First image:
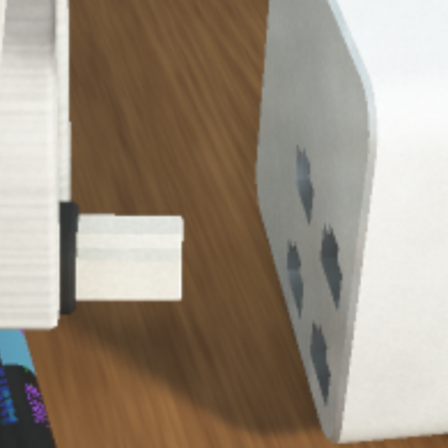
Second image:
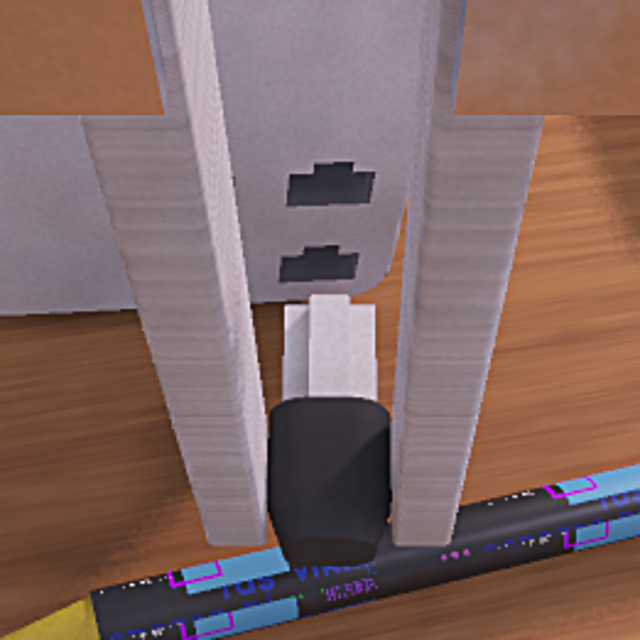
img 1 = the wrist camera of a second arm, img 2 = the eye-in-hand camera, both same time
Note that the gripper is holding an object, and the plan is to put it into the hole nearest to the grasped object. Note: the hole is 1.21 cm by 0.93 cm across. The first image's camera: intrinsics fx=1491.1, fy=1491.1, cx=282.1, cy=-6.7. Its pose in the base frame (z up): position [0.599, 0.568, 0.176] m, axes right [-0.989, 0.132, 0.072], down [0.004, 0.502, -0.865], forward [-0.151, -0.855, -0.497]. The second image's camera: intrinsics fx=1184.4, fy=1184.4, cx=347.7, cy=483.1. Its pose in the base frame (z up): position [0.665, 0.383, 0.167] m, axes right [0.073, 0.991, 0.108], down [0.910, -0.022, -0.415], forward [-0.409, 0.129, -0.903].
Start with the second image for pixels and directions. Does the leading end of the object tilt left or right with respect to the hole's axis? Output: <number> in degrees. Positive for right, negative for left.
8

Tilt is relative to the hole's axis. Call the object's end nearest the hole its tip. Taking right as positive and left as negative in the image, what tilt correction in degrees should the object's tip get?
-8°

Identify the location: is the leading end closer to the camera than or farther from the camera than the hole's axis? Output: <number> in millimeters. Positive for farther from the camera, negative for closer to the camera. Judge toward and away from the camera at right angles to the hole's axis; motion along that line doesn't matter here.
-1.8

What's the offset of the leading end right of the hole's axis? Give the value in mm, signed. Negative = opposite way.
-2.6

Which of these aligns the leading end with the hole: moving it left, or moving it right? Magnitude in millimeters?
2.6 mm right

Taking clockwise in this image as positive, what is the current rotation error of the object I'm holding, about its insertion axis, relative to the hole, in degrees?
-6°

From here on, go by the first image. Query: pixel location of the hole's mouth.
[330, 266]

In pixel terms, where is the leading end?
[181, 257]

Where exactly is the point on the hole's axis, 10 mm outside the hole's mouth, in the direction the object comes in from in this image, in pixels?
[263, 271]

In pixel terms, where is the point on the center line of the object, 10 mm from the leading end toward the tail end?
[111, 257]

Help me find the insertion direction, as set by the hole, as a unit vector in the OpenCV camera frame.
[0.98, -0.03, 0.20]

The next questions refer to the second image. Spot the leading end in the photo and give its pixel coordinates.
[330, 317]

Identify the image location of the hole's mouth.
[330, 189]

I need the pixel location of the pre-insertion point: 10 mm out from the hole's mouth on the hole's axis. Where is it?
[339, 248]

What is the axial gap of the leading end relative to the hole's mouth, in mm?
21.7

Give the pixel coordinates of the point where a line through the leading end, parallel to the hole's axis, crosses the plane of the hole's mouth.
[310, 184]

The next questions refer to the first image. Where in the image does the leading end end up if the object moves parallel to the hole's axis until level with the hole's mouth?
[327, 247]
